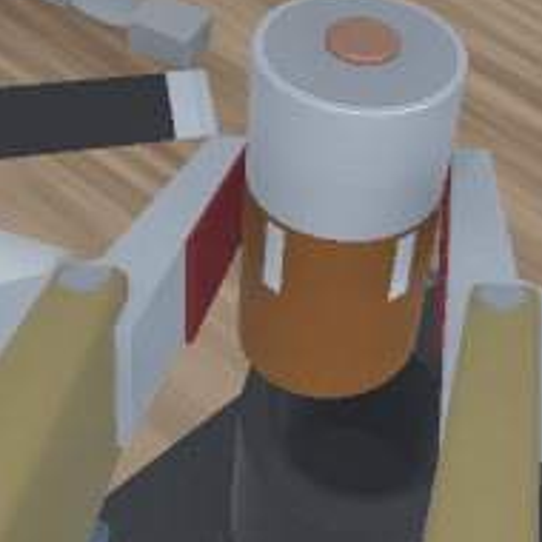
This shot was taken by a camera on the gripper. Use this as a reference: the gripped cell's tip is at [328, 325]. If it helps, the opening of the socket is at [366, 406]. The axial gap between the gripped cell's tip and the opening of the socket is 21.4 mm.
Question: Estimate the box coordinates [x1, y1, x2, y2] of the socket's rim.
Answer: [280, 331, 448, 490]
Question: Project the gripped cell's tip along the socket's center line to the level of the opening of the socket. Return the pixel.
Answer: [315, 396]
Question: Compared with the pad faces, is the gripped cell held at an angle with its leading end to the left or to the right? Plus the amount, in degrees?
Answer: 5.5° left
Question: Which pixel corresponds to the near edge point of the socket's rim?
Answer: [349, 489]
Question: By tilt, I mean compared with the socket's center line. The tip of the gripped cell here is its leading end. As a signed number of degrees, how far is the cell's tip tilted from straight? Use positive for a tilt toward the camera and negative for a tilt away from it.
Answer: +9.1°
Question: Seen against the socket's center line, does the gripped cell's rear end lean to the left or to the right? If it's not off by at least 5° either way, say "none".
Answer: none
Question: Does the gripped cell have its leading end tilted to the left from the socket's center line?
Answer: no
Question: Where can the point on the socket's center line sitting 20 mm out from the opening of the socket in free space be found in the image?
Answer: [383, 341]
